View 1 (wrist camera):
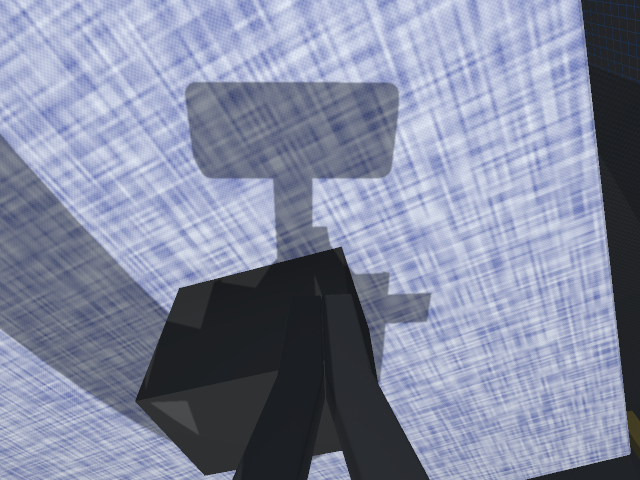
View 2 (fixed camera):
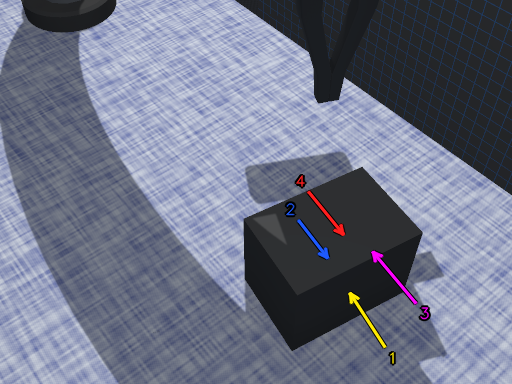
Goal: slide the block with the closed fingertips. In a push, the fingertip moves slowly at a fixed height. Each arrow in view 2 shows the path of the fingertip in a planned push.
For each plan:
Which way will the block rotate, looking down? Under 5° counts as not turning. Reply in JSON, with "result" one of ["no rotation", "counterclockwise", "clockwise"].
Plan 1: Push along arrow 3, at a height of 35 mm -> {"result": "counterclockwise"}
